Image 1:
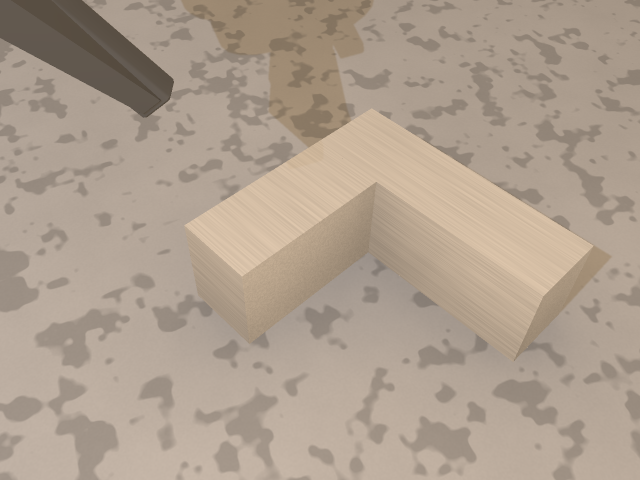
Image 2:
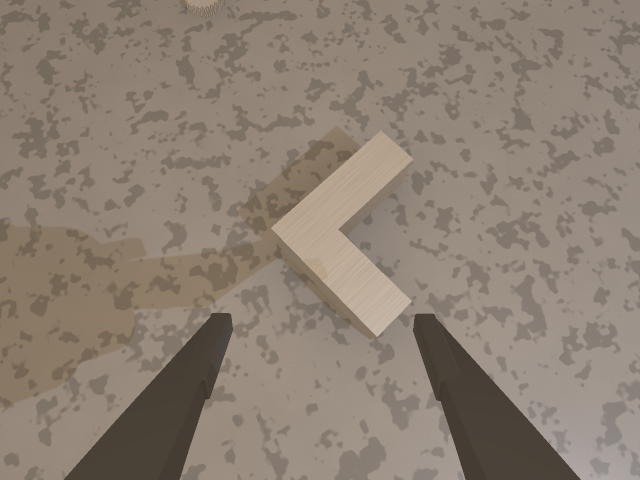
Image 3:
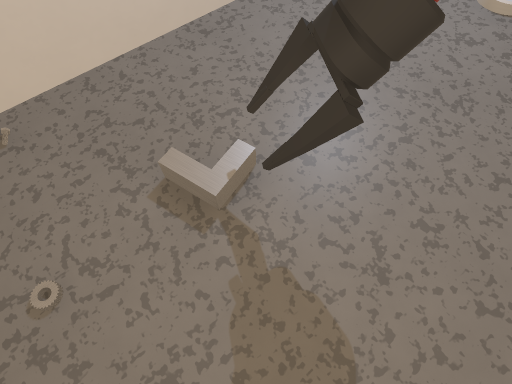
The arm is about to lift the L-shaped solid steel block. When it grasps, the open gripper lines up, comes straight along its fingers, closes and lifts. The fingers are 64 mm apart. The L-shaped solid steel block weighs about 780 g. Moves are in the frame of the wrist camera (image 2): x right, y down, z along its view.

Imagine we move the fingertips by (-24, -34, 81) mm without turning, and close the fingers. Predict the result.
A finger hits the L-shaped solid steel block on the way in.

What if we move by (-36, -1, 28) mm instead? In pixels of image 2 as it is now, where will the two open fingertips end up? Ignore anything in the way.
(163, 305) and (313, 305)

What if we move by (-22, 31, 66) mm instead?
(217, 355) and (341, 356)

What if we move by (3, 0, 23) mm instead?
(252, 310) and (408, 311)

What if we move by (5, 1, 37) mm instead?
(261, 308) and (405, 308)
